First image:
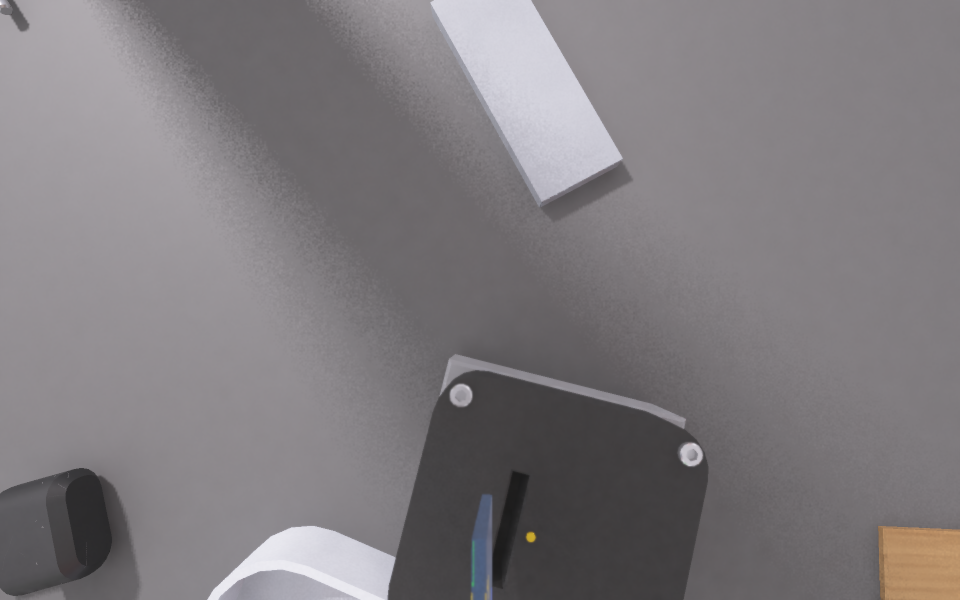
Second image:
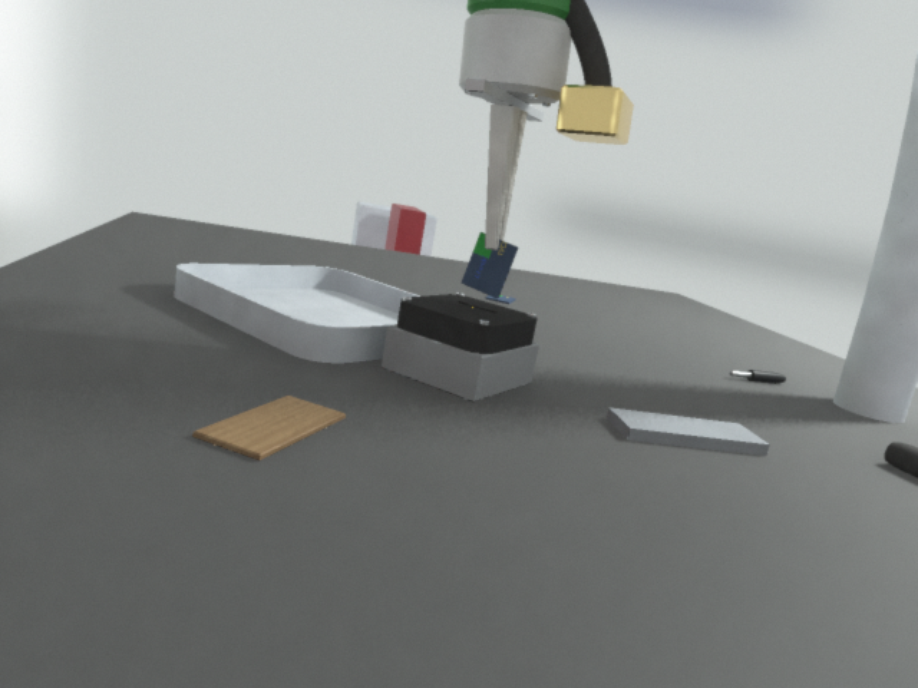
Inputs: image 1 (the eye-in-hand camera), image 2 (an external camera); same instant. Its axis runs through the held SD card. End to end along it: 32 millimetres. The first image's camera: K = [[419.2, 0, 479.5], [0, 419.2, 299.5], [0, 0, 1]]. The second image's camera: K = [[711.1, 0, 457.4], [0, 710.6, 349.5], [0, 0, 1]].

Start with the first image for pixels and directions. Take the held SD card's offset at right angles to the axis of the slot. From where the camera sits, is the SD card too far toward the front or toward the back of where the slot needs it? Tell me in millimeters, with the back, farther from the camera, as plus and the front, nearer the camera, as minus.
+1.2 mm
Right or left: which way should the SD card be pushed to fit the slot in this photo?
It should be pushed to the right.
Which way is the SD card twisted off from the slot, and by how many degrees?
Counterclockwise, 14°
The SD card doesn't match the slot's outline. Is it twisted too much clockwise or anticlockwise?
anticlockwise
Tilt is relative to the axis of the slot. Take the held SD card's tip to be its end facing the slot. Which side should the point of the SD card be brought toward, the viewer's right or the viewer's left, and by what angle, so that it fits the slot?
The viewer's left, 2°
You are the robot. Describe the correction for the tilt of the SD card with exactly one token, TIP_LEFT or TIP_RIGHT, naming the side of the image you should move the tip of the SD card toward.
TIP_LEFT
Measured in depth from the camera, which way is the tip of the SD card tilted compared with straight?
Away from the camera
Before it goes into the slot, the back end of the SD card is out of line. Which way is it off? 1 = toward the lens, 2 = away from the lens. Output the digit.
1
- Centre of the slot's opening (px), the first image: (507, 530)
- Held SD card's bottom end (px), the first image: (487, 557)
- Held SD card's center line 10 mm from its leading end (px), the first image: (485, 575)
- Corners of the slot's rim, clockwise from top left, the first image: (512, 471), (529, 475), (502, 590), (485, 585)
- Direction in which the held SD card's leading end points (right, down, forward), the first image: [0.05, 0.25, 0.97]
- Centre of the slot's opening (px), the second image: (476, 307)
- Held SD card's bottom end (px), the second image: (479, 291)
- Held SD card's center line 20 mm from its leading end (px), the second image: (491, 259)
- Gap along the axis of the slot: 8.7 mm
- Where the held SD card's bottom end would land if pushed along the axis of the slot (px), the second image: (476, 305)
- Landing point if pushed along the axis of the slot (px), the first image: (486, 536)
